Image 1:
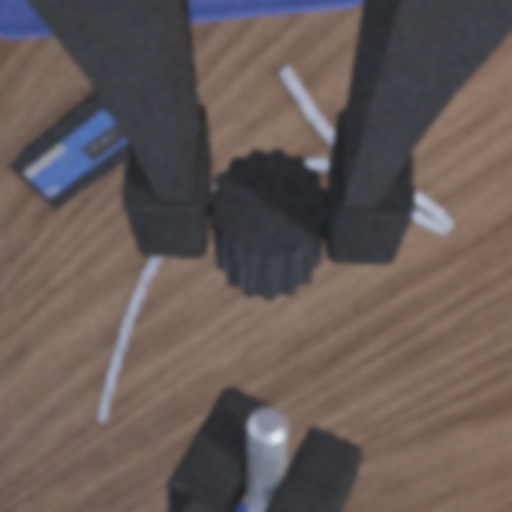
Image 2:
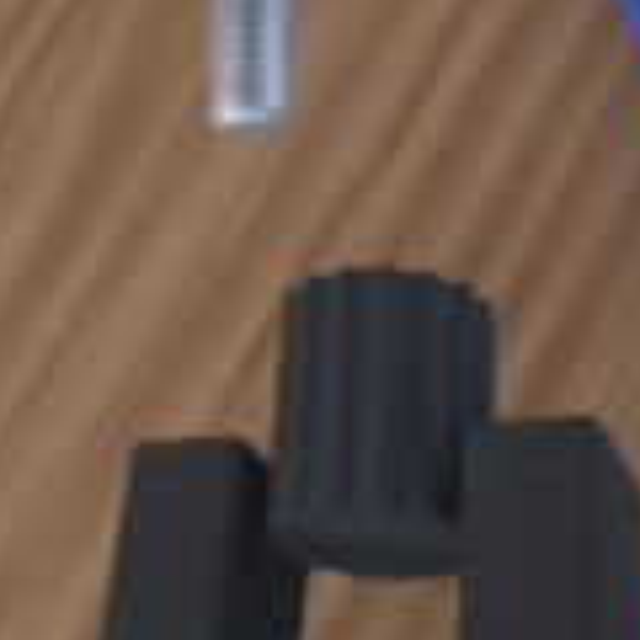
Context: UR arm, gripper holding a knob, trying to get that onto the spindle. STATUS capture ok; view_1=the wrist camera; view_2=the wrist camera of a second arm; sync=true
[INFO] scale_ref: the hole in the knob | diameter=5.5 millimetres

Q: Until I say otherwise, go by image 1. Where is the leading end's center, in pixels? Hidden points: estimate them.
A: (268, 249)
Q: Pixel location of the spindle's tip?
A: (268, 422)
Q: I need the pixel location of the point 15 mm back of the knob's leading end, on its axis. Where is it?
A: (268, 204)
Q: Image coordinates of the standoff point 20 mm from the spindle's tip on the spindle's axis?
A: (273, 350)
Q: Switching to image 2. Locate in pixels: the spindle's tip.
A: (248, 131)
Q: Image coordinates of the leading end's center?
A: (388, 311)
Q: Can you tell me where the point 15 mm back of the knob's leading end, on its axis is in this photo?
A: (379, 530)
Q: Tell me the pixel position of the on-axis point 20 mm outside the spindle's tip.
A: (237, 470)
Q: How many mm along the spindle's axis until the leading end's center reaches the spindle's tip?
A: 6.1 mm
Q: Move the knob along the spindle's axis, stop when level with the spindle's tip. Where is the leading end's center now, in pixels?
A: (388, 225)
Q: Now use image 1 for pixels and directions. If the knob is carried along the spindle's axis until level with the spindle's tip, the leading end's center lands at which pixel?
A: (267, 272)
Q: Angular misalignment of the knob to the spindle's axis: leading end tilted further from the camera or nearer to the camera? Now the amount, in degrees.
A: further, 11°
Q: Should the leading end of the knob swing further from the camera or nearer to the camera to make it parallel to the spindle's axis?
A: nearer
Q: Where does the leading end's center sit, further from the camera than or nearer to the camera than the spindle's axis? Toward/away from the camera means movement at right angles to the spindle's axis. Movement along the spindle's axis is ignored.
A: further
